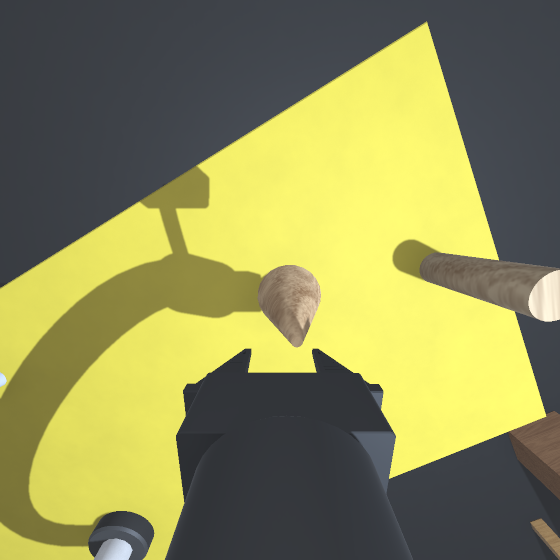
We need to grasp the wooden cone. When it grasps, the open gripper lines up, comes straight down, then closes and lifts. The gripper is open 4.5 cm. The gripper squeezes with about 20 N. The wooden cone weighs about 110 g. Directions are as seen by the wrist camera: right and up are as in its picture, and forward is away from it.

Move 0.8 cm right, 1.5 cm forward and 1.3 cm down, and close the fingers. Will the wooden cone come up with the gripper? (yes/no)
no

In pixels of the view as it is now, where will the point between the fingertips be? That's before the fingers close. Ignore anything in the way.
(291, 361)
